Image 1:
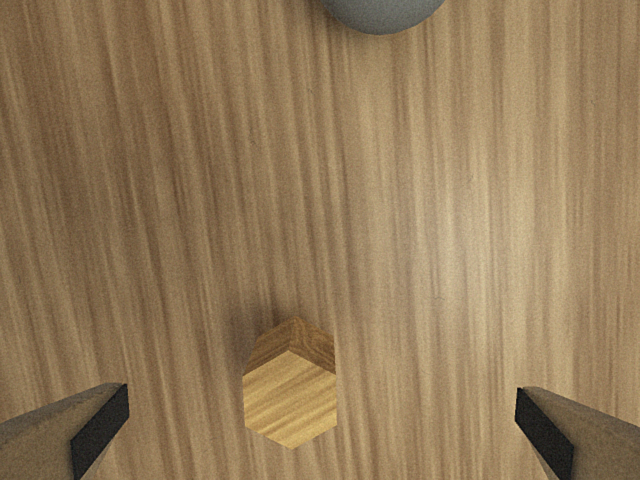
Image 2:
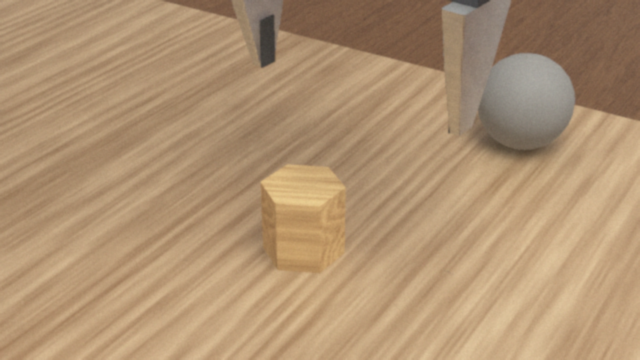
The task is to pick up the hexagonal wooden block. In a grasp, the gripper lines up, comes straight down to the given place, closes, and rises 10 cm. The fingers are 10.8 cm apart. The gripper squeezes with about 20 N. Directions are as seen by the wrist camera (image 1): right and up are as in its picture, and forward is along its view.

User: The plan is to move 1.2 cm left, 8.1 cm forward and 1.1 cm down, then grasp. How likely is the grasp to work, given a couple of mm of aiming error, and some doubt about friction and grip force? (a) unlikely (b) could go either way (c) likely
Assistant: c
